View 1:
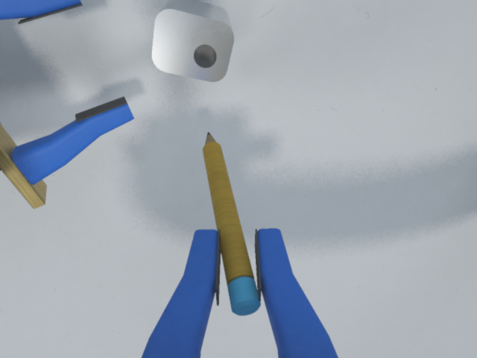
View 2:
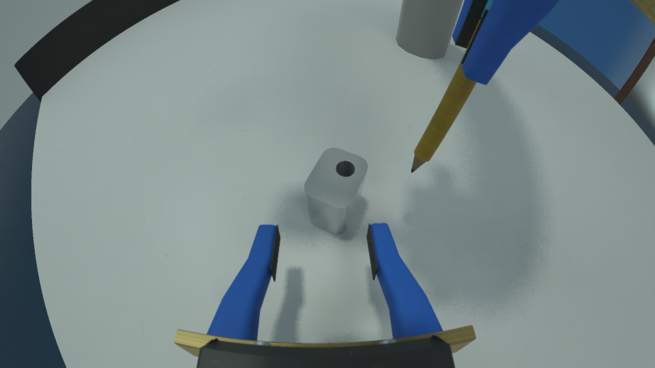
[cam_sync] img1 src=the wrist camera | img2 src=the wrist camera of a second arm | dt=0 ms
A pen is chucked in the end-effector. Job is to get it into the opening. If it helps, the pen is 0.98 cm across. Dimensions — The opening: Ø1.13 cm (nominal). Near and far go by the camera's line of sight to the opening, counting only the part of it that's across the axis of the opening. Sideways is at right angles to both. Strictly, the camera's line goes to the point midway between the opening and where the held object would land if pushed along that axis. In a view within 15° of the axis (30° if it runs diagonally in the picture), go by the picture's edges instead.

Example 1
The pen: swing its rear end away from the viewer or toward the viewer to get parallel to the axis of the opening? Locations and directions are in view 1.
toward
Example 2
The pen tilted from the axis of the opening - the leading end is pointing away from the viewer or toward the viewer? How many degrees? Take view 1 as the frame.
toward, 7 deg
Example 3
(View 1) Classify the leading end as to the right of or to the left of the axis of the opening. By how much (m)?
right, 0.0018 m
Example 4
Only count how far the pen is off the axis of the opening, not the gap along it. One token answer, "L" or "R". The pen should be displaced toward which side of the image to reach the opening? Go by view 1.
L
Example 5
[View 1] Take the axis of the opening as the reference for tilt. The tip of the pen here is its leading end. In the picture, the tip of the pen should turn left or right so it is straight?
right
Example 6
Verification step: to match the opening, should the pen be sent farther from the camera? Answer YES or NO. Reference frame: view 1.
NO
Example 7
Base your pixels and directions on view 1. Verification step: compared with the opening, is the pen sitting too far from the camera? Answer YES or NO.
YES
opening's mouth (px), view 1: (205, 56)
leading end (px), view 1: (208, 132)
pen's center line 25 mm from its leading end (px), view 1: (214, 162)
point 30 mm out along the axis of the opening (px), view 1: (204, 77)
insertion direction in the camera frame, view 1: [-0.08, -0.60, 0.80]
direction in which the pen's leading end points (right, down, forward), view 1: [-0.19, -0.68, 0.71]
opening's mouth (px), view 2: (345, 168)
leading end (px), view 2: (411, 172)
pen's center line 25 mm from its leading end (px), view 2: (430, 141)
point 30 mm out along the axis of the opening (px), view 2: (348, 135)
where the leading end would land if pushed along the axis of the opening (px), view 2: (407, 180)
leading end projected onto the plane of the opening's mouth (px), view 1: (208, 125)
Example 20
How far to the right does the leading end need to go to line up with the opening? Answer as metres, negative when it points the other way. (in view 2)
-0.0372
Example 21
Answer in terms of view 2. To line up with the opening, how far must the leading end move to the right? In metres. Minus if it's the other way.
-0.0372
